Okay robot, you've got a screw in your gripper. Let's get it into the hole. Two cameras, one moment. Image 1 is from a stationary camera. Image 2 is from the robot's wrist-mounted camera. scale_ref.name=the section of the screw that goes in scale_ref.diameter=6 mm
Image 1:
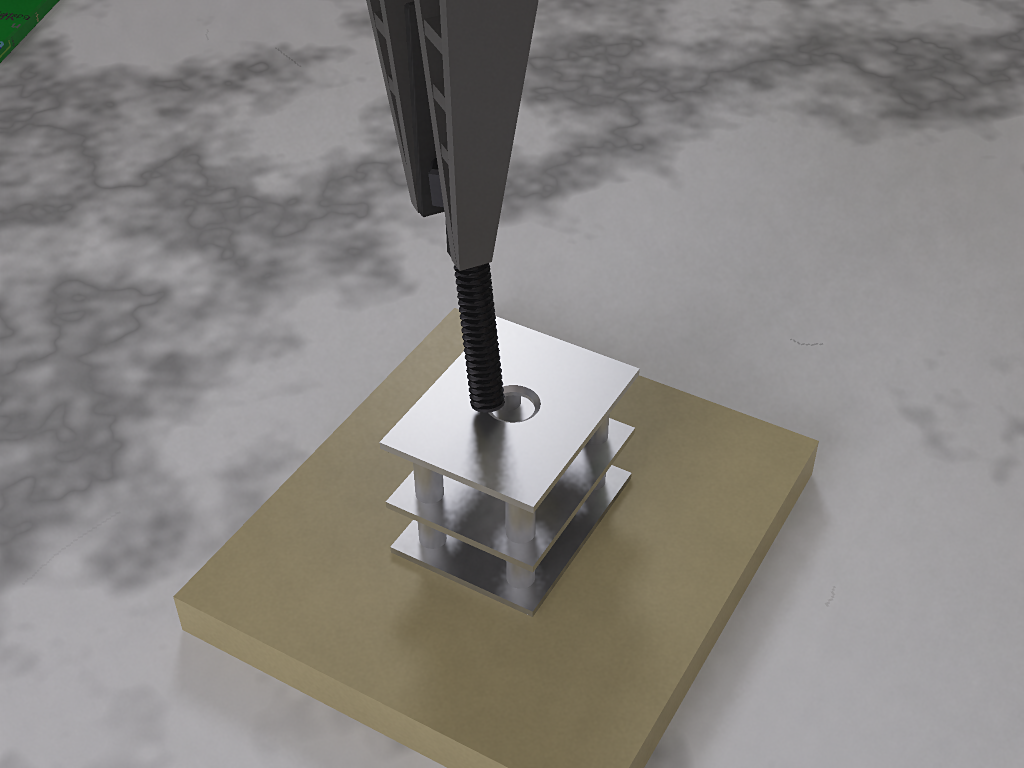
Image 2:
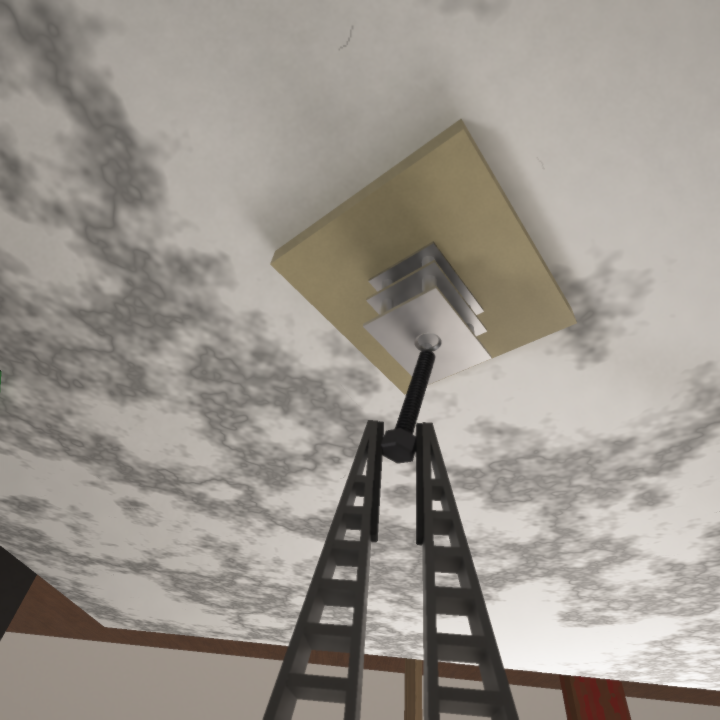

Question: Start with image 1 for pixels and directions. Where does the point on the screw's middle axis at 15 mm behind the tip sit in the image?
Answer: (478, 325)

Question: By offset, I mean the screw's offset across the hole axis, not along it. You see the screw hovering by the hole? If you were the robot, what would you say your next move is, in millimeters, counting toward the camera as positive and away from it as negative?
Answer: -2.0 mm

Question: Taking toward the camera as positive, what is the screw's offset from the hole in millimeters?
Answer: 2.0 mm

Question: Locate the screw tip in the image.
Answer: (488, 404)

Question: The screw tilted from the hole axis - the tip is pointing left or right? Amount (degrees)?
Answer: 5° right

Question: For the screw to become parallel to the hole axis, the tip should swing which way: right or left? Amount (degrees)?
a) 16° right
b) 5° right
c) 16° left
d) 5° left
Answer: d

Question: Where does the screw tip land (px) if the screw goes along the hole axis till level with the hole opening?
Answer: (488, 412)

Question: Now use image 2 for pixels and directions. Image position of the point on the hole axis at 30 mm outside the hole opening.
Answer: (429, 409)

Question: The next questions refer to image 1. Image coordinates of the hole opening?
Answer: (513, 403)

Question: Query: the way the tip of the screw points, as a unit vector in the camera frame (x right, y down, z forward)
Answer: [0.09, 0.87, 0.49]

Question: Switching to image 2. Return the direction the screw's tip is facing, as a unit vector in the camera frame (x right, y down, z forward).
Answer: [0.31, -0.67, 0.67]

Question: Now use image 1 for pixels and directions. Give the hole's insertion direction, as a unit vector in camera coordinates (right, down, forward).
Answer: [0.01, 0.74, 0.67]

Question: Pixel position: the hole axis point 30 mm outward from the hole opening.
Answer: (511, 262)

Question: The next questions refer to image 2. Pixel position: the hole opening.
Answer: (427, 342)

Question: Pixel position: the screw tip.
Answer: (427, 355)

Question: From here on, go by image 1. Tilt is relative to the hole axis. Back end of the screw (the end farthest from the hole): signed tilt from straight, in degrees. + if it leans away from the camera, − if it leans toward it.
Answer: 13°

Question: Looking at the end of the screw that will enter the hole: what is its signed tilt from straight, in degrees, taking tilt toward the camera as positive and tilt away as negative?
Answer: 13°

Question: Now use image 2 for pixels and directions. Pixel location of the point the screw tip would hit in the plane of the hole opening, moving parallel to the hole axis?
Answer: (427, 352)

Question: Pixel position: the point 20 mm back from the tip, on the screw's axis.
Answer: (414, 396)
